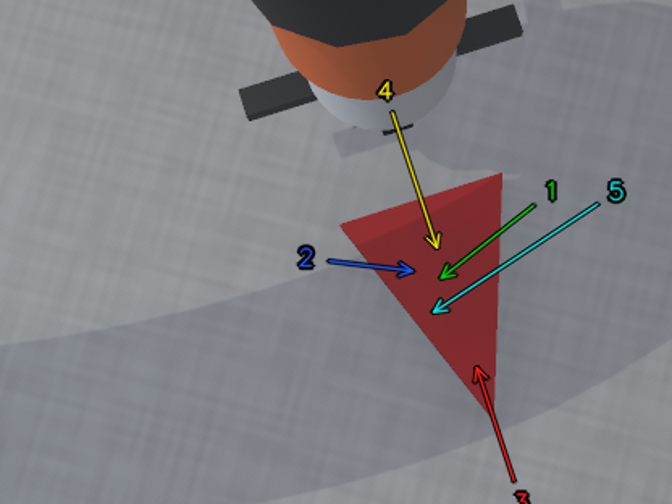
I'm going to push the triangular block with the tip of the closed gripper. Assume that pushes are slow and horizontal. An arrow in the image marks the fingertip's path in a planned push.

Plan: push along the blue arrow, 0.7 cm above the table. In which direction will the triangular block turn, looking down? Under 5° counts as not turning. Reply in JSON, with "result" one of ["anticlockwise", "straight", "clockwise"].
{"result": "clockwise"}
